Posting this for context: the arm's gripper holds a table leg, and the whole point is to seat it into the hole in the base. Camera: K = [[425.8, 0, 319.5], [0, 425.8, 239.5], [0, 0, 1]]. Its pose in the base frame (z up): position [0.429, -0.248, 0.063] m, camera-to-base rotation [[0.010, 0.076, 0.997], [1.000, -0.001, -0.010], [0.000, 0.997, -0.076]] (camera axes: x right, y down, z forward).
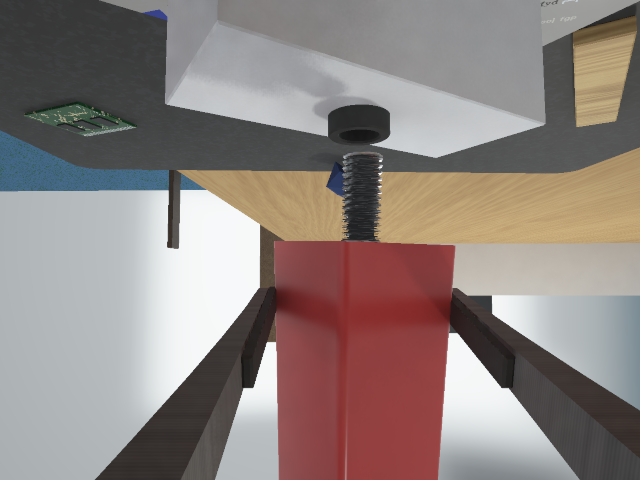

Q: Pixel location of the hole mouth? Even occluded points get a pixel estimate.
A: (358, 136)
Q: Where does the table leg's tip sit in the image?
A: (362, 155)
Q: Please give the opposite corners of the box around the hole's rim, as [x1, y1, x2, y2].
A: [338, 130, 379, 142]
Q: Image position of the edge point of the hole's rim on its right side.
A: (379, 136)
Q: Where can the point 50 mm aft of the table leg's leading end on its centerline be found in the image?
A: (357, 359)
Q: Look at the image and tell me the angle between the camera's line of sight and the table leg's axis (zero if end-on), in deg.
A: 78 deg
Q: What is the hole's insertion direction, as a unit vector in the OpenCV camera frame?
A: [0.00, -1.00, 0.08]
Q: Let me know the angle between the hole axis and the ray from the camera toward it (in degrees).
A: 72 deg
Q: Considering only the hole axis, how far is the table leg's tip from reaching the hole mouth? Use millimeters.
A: 6.3 mm
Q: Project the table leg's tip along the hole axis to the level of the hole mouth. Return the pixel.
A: (362, 130)
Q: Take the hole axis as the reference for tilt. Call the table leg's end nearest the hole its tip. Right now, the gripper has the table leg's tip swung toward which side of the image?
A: Right
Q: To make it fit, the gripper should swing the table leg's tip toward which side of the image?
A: Left
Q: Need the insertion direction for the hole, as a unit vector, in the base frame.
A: [0.00, 0.00, -1.00]
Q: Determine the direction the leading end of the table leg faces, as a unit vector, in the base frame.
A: [-0.06, 0.03, -1.00]
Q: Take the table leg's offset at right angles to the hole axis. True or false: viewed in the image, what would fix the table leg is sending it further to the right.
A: False
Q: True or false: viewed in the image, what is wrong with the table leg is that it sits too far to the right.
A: True
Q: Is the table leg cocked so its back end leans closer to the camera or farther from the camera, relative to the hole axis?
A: Farther
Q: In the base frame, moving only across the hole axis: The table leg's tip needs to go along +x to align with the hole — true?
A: Yes
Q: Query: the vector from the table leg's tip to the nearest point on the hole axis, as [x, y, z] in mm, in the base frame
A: [5.0, -0.5, 0.0]
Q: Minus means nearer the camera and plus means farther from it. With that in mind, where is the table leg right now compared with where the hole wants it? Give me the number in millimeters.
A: -4.9 mm
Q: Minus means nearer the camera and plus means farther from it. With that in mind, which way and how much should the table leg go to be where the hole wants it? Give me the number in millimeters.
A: +4.9 mm
